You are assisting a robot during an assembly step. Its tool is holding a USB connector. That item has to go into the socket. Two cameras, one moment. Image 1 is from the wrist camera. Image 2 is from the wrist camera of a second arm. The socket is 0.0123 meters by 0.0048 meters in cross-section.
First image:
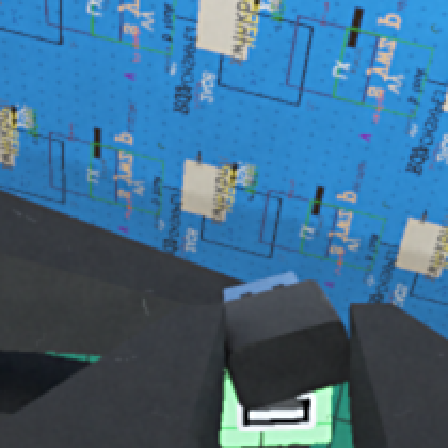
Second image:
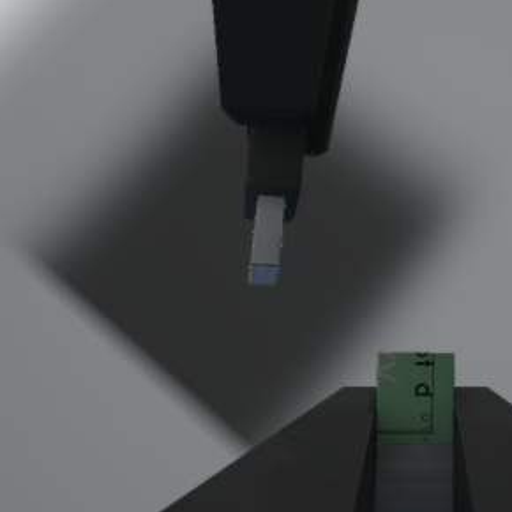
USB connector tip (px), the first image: (260, 293)
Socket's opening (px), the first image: (276, 411)
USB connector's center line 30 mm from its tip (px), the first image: (291, 362)
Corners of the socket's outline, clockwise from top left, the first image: (241, 399), (311, 397), (310, 423), (241, 426)
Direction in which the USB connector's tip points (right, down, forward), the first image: [-0.23, -0.04, 0.97]
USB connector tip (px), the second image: (263, 275)
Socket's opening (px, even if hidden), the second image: (416, 356)
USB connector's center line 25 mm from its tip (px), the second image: (276, 137)
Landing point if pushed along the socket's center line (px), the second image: (257, 354)
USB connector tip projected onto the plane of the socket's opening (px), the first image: (258, 270)
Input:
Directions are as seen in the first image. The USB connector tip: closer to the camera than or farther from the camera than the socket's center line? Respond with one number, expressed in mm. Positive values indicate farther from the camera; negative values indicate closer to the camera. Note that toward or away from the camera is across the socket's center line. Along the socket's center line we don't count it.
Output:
-25.7
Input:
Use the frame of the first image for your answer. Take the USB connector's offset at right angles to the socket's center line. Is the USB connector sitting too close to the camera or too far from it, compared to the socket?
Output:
Too close
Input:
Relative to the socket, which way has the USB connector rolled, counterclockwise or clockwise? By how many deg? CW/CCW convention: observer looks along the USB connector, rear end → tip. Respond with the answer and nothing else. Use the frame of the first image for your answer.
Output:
Counterclockwise, 12°
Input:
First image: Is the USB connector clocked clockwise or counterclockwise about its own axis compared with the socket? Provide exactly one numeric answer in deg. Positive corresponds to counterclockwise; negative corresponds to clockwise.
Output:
+12
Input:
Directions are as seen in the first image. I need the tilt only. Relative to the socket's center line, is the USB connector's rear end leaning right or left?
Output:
Right
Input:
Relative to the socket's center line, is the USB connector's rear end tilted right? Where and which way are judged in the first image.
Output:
Yes
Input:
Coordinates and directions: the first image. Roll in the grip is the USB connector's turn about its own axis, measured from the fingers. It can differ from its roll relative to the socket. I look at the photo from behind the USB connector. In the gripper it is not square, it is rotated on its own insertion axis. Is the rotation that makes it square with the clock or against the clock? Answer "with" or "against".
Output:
with
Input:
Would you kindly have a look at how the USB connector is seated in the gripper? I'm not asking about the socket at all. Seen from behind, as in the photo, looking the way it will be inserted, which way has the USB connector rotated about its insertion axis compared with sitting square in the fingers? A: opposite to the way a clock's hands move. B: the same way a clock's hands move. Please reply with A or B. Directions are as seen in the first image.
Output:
A
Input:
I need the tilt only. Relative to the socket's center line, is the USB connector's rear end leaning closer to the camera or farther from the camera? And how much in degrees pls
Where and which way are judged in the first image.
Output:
Farther, 1°
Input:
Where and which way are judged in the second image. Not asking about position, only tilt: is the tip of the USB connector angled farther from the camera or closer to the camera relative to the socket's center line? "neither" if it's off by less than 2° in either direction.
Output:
Closer
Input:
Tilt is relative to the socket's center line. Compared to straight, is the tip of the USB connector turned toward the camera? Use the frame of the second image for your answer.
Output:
Yes
